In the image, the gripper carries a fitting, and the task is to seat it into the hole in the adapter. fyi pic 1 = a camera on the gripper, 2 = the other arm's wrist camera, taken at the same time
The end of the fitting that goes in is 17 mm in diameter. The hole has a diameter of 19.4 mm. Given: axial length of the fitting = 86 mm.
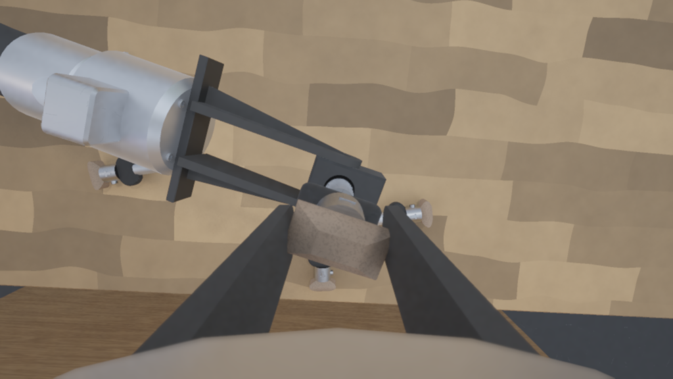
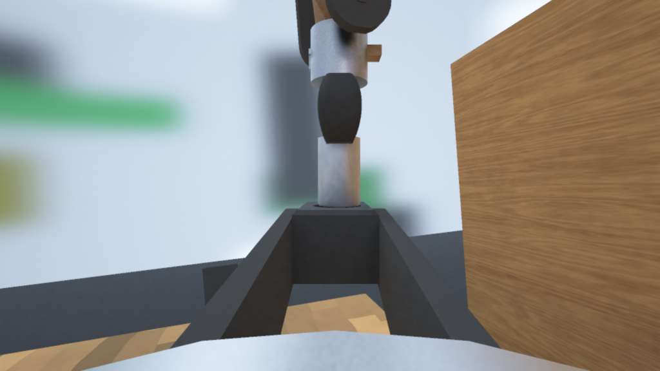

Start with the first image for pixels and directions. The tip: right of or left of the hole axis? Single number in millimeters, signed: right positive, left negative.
-0.1

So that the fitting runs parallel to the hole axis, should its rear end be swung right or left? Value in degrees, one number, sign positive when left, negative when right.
0
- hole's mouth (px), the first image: [338, 190]
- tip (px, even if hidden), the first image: [338, 192]
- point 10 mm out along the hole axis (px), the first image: [338, 194]
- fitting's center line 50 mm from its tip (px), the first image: [338, 217]
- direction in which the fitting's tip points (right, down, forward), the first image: [-0.01, -0.22, 0.97]
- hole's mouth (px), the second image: [337, 205]
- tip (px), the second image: [339, 205]
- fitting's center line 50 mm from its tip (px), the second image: [339, 80]
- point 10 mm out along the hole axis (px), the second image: [337, 180]
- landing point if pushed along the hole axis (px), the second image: [339, 205]
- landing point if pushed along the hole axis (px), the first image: [338, 192]
